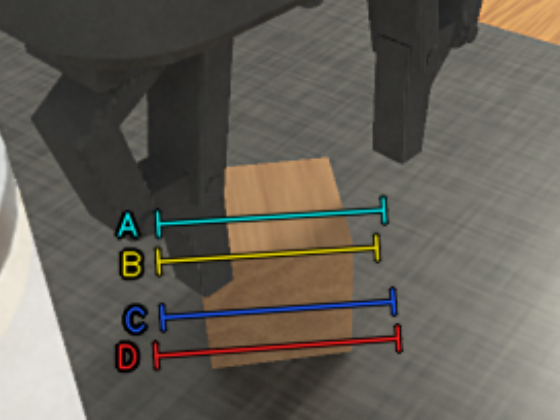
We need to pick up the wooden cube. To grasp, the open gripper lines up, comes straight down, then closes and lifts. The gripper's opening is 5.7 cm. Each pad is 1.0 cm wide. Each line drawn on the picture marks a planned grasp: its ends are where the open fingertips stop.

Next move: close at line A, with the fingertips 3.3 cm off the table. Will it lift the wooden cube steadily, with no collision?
Yes.
